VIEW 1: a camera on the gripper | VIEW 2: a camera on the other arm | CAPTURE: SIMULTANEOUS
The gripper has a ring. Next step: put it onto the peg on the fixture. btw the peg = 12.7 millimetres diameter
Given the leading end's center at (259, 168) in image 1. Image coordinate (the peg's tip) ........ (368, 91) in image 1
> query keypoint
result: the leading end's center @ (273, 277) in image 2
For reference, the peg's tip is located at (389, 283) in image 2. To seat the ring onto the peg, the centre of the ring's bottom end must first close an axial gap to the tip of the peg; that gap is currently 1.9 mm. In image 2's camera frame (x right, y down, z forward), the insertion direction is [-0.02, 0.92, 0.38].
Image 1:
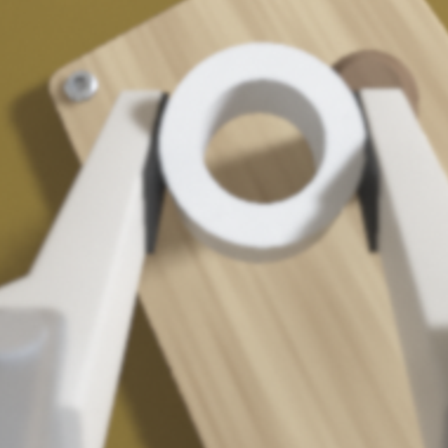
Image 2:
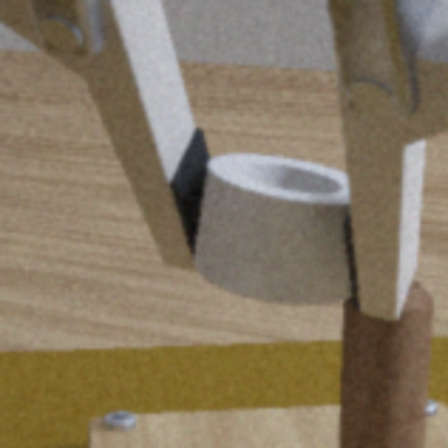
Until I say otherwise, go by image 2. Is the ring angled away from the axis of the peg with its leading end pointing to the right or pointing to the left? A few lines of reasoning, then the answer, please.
Leading end at (273, 277)
10 mm back along its center line: (286, 205)
If it were straight, that would be at (274, 203)
The difference has a component of 12.4 px to the right
At about 7.61 px/mm, that's 12.4 / 7.61 = 1.6 mm
Its top leans asin(1.6 / 10) = 9° that way, so its leading end points to the left
So: left

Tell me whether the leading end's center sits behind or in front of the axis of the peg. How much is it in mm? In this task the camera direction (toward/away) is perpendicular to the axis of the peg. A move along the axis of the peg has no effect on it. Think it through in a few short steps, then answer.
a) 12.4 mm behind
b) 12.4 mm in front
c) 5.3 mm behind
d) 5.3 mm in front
Image 2: leading end at (273, 277), peg at (389, 283)
Image 1: leading end at (259, 168), peg at (368, 91)
Let g be the gap along the axis, d the offset away from image 2's camera, and s the offset to the right in image 2
s ≈ -15.8 mm
In image 2 it looks 0.3 mm out along the axis: 0.97 g + 0.26 d + 0.01 s = 0.3
In image 1 it looks -8.3 mm out along the axis: 0.3 g + 0.92 d + 0.25 s = -8.3
Solving: g = 1.9 mm, d = -5.3 mm
So: d

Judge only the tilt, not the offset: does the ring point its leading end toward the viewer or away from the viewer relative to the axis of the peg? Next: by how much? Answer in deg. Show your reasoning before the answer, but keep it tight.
Leading end at (273, 277)
10 mm back along its center line: (286, 205)
If it were straight, that would be at (274, 203)
The difference has a component of 0.7 px toward the viewer
At about 1.6 px/mm, that's 0.7 / 1.6 = 0.4 mm
Its top leans asin(0.4 / 10) = 2° that way, so its leading end points away from the viewer
So: 2° away
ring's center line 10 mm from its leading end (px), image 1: (261, 148)
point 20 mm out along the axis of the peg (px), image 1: (363, 34)
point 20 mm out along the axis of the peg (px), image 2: (396, 137)
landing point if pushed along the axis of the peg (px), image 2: (273, 291)
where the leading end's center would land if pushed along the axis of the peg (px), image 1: (261, 172)
